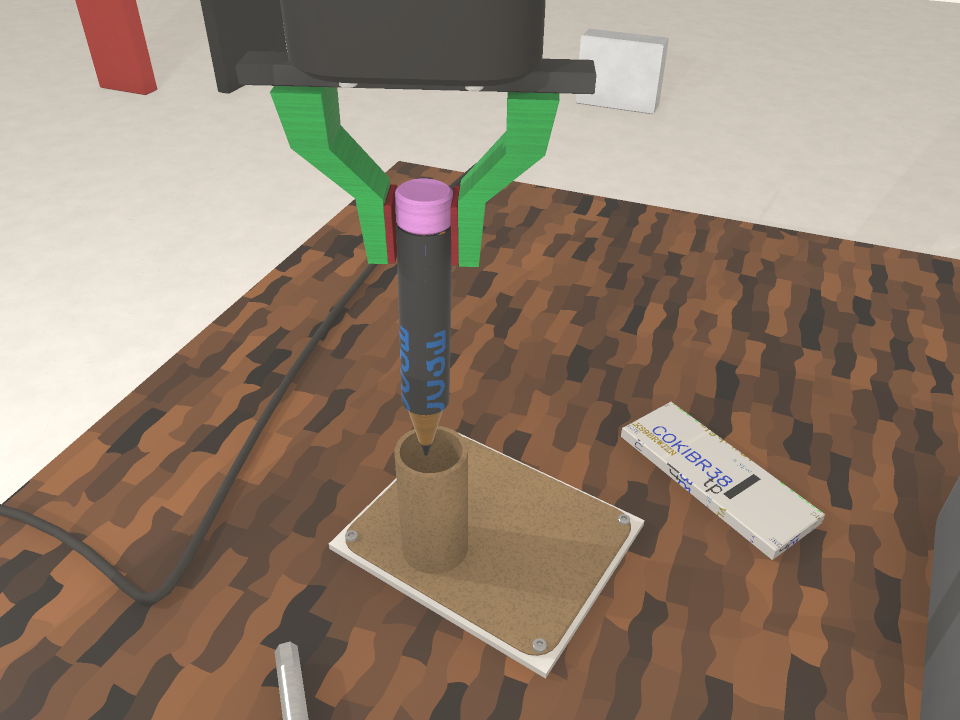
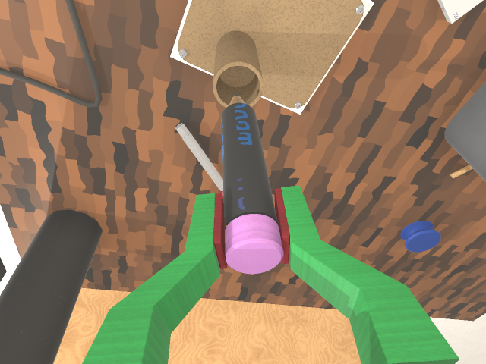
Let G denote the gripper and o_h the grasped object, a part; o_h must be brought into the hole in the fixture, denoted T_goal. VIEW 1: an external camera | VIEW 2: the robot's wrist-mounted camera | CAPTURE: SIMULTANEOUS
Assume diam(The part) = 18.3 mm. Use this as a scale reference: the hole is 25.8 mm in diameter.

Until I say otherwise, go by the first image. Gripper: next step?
Shift the part 3.2 mm to the far side. Then guide it straight in.
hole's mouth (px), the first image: [431, 450]
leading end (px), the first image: [425, 453]
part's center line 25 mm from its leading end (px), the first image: [425, 407]
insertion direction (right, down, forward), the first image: [-0.01, 0.80, 0.60]
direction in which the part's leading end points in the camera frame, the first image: [-0.04, 0.80, 0.60]
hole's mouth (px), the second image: [238, 87]
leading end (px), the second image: [236, 94]
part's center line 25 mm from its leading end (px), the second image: [238, 114]
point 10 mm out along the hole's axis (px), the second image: [238, 95]
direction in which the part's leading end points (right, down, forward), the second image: [-0.07, -0.65, 0.75]
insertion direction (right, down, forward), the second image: [-0.04, -0.66, 0.75]
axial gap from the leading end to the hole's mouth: 1.4 mm
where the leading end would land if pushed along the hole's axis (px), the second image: [235, 93]
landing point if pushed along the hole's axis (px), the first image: [426, 456]
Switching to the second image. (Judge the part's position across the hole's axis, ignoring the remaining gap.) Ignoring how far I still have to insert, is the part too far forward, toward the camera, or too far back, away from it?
It's too far back.
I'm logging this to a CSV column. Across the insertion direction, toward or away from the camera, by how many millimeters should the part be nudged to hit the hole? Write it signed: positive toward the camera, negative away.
3.6
